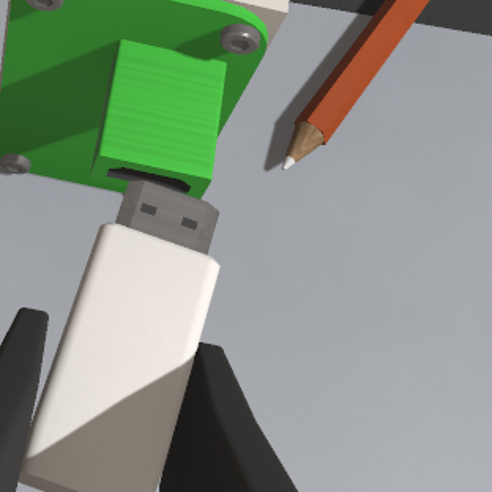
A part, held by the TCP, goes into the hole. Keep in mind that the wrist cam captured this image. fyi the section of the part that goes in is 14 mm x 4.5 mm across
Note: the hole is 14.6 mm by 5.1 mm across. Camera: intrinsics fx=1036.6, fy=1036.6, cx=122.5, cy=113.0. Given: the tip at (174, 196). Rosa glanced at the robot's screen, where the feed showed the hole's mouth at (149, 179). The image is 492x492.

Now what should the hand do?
Swing the part's tail end 8° right, pivoting on its tip. Move the part 4.3 mm left and 22.9 mm to the far side. Then push it straight in.
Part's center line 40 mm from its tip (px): (89, 466)
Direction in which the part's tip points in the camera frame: [0.30, -0.83, 0.47]
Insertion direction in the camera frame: [0.16, -0.87, 0.47]
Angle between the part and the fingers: 52°
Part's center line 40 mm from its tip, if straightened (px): (132, 478)
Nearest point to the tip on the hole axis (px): (138, 247)
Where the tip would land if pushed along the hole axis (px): (185, 121)
